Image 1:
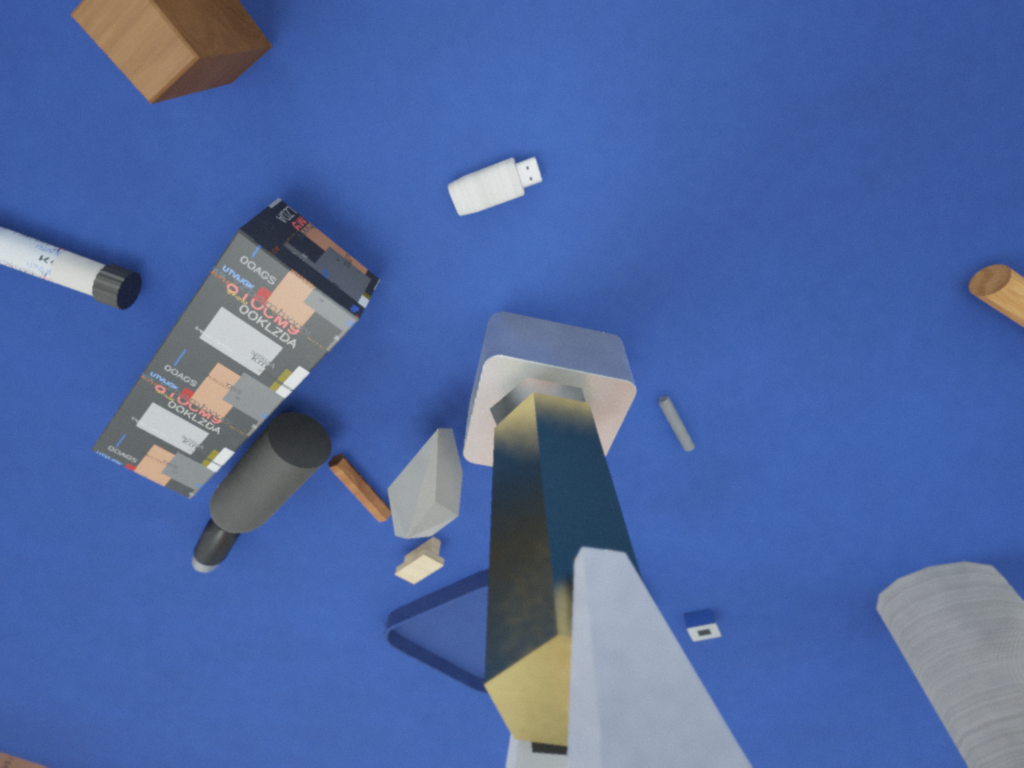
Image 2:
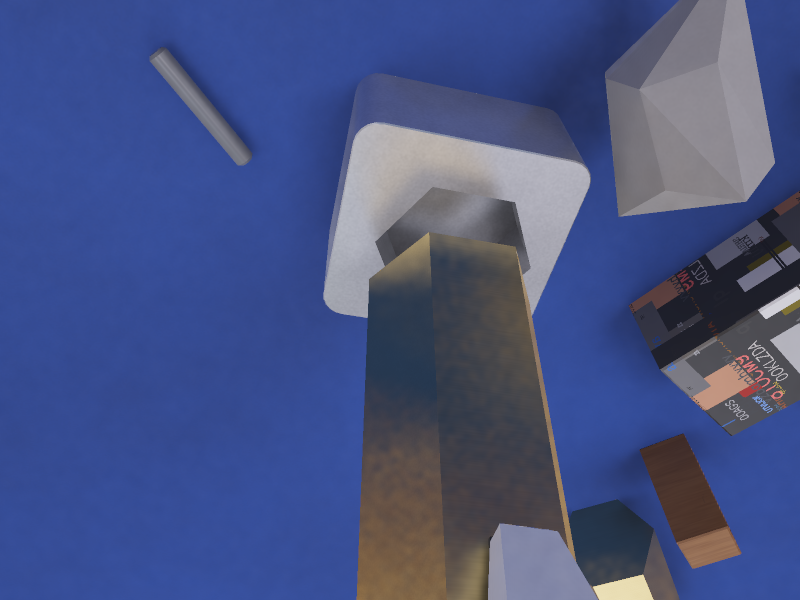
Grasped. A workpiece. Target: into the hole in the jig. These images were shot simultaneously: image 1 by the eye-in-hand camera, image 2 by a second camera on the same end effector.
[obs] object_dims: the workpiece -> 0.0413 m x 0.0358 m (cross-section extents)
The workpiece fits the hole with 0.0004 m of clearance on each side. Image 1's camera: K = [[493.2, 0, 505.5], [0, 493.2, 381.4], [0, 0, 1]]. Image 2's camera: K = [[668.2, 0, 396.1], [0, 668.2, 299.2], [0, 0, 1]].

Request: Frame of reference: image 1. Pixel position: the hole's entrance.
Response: (541, 418)
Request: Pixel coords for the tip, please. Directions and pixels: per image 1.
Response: (548, 438)
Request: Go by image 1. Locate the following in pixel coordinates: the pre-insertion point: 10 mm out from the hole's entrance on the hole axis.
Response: (542, 436)
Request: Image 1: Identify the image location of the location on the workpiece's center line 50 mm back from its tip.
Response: (562, 538)
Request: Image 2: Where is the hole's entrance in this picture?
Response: (454, 255)
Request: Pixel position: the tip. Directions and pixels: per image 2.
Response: (451, 291)
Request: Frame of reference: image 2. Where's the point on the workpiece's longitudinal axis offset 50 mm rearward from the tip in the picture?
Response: (464, 476)
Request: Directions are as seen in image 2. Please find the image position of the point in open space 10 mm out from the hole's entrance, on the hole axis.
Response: (458, 277)
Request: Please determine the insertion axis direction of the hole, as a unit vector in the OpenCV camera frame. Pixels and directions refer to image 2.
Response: [-0.03, -0.61, 0.79]
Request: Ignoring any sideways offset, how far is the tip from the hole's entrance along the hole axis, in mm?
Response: 13.2 mm
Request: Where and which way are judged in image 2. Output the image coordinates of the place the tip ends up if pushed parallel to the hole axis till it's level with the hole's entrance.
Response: (446, 261)
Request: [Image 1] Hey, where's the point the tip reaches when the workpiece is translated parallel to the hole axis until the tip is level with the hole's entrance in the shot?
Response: (547, 415)
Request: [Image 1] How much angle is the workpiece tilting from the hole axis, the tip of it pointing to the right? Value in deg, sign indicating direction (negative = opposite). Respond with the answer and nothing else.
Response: -2
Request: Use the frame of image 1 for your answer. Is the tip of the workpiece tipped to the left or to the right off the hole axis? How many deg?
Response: Left, 2 degrees
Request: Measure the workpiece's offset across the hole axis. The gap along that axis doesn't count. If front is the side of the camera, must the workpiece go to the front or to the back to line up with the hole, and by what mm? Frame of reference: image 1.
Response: To the back, 1.7 mm.
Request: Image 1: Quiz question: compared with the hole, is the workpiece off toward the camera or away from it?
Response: Toward it
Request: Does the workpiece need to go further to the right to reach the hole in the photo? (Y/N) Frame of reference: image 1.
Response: N
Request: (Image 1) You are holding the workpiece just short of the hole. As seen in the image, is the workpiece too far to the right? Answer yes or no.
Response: Yes
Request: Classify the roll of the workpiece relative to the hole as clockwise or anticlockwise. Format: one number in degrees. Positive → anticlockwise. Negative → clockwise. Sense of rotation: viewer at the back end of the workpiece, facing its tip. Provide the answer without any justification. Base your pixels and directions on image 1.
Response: 0
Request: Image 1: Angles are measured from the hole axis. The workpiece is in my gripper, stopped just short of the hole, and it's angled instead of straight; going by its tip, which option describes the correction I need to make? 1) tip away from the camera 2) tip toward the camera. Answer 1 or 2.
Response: 2
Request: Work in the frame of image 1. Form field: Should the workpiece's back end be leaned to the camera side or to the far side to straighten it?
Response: The back end should be leaned 10° to the far side.
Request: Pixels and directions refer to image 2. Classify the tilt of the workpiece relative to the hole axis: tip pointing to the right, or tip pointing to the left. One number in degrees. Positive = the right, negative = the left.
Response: 3
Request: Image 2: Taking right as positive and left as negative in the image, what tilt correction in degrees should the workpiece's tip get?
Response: -3°
